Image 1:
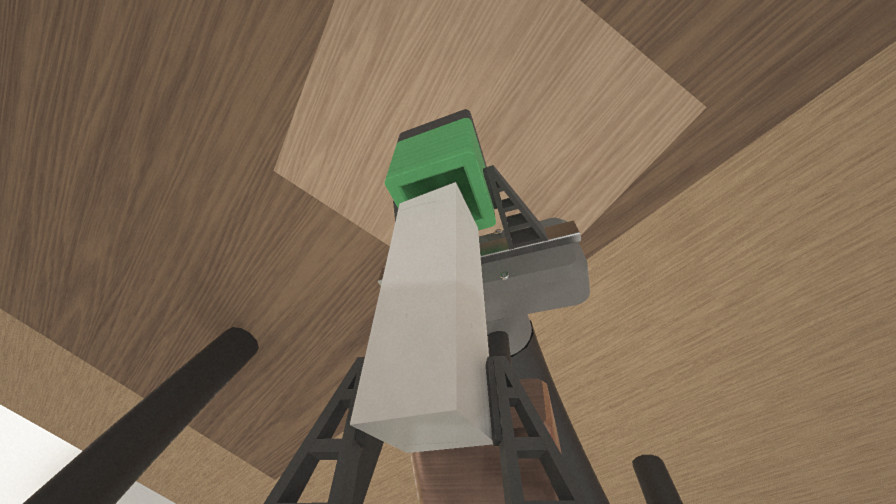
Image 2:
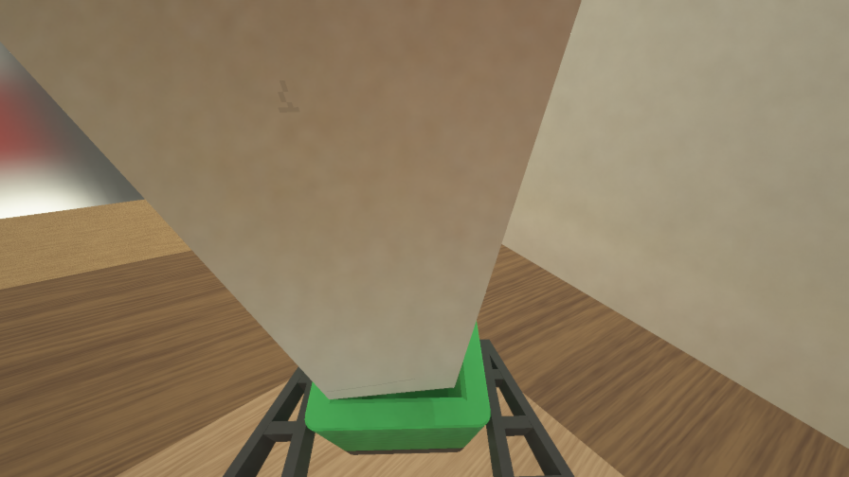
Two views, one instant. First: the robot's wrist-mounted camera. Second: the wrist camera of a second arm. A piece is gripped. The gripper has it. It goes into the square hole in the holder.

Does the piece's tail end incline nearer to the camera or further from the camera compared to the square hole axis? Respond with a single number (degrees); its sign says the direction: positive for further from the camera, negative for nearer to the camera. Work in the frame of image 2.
0
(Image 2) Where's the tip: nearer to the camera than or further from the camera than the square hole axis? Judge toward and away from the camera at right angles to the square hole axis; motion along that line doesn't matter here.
Nearer
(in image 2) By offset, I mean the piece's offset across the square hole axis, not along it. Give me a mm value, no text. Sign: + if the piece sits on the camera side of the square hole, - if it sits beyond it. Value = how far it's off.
1.5
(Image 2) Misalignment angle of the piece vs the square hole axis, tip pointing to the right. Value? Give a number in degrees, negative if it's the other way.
0
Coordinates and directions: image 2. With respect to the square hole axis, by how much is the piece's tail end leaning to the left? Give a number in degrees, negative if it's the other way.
0
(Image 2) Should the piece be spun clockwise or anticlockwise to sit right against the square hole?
clockwise
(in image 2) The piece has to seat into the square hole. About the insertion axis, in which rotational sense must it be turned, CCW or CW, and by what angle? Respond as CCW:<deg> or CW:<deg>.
CW:4
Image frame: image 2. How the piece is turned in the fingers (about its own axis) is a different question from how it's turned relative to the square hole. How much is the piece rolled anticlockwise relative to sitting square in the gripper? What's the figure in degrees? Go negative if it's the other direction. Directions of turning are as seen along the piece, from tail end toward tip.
24
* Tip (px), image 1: (440, 216)
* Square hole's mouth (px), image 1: (443, 204)
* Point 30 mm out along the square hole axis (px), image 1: (440, 249)
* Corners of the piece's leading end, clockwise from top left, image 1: (399, 203), (455, 182), (477, 228), (427, 244)
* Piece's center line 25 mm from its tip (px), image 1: (437, 255)
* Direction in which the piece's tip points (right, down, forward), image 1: [0.02, -0.70, 0.72]
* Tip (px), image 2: (391, 333)
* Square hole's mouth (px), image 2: (401, 335)
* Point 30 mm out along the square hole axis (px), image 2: (393, 267)
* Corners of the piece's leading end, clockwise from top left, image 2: (341, 290), (438, 283), (454, 387), (329, 399)
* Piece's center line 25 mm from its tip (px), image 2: (381, 273)
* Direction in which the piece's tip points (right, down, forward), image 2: [-0.02, 0.67, 0.74]
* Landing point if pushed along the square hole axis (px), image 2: (393, 342)
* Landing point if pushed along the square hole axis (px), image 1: (440, 208)
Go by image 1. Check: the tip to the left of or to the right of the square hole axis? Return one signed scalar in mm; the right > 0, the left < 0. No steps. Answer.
-1.1
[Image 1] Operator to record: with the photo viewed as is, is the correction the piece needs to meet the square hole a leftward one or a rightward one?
Rightward
